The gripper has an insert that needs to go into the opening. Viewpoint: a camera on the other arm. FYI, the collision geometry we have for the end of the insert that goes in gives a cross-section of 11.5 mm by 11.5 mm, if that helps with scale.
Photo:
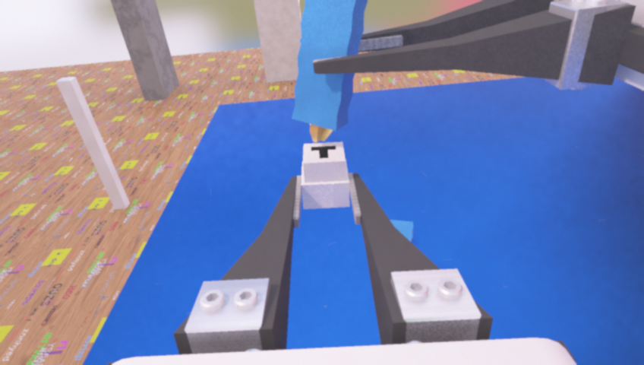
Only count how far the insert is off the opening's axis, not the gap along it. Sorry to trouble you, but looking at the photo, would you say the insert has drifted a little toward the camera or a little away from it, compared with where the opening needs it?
away

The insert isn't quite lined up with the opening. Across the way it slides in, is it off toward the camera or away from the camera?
away

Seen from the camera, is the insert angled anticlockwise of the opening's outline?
No

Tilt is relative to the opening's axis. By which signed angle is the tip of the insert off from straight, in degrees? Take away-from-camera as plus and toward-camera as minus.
-5°

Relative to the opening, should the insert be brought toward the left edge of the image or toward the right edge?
It should be brought toward the right edge.

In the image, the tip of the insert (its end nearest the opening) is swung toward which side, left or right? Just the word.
left

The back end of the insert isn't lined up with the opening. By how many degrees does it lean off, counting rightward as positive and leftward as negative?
+10°

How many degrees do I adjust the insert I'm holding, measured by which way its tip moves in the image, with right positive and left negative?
10°
